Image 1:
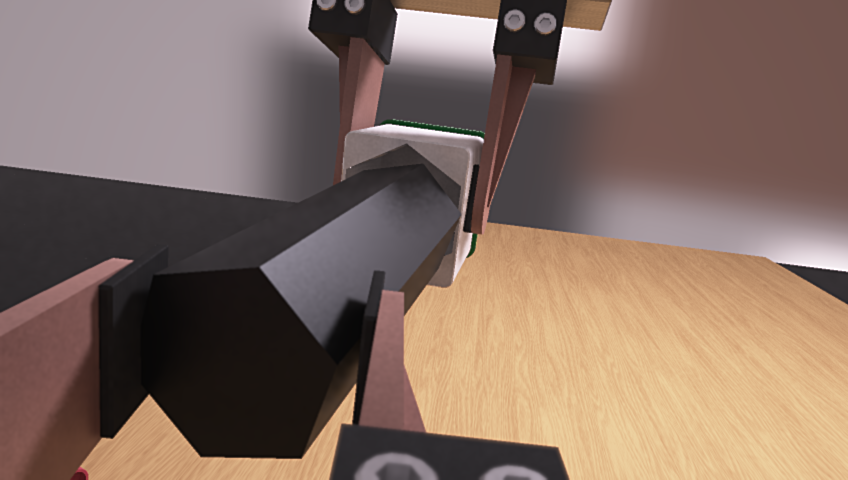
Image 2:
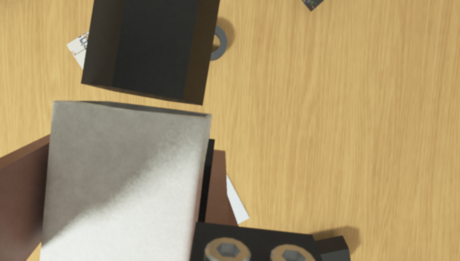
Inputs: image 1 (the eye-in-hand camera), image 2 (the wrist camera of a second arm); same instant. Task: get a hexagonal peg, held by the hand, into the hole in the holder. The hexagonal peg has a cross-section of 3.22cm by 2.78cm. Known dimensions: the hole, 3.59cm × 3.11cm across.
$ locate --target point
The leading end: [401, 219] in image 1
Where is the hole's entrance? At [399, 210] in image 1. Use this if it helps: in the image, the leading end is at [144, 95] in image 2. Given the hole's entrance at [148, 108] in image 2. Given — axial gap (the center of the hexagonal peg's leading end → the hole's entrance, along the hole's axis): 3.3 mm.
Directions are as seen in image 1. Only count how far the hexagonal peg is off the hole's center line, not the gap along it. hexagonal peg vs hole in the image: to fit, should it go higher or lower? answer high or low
high
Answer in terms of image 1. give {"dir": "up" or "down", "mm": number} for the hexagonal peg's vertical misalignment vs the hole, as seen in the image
{"dir": "down", "mm": 2}
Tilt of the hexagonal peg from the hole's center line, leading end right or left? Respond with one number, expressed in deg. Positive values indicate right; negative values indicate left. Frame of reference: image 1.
+3
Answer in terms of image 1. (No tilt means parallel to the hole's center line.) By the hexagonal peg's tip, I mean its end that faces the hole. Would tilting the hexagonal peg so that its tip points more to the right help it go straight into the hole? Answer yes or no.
no
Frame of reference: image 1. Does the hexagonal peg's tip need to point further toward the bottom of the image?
Yes
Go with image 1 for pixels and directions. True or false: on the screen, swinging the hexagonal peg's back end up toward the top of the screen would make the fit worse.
False
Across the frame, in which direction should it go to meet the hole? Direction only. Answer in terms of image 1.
left
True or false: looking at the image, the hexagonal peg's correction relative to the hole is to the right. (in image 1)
False
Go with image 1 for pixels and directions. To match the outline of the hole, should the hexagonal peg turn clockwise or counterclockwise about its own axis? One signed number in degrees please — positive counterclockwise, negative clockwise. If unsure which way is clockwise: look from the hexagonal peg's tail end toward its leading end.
+15
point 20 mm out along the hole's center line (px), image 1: [379, 226]
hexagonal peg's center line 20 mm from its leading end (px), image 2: [156, 21]
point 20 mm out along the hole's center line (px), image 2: [156, 31]
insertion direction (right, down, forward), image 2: [-0.12, 0.99, 0.08]
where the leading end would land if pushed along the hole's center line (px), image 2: [143, 107]
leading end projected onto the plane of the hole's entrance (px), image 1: [404, 217]
